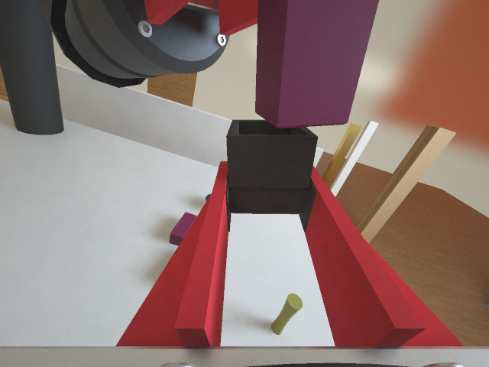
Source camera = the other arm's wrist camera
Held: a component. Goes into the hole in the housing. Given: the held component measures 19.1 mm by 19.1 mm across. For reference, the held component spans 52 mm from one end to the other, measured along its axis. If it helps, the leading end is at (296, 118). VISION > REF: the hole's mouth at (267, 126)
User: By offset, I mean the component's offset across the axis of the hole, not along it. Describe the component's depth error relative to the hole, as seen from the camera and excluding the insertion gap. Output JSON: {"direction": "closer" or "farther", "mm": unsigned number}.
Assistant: {"direction": "closer", "mm": 12.7}
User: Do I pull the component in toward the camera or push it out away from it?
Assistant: Push it out away from the camera, 12.7 mm.
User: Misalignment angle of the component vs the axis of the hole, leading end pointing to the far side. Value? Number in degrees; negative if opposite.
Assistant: 2
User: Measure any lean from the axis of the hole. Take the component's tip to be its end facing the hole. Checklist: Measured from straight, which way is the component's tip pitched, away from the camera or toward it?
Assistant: The tip is pitched 2° away from the camera.
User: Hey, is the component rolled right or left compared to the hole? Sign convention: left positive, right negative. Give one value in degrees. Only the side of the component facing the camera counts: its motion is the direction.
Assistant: -14
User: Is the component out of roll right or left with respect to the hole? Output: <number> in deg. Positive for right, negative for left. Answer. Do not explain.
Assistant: 14
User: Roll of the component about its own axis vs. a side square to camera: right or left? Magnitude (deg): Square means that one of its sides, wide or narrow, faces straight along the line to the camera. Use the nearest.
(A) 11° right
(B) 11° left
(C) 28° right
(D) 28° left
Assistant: C
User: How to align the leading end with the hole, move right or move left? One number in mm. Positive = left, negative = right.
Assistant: 8.7
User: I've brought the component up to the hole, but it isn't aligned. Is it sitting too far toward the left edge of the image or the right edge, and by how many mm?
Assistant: The right edge, 8.7 mm
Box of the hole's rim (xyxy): [236, 120, 305, 134]
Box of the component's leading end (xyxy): [257, 111, 343, 128]
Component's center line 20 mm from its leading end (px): (307, 32)
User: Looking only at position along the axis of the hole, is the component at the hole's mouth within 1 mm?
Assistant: No
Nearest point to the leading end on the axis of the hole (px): (268, 111)
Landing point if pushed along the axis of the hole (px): (294, 136)
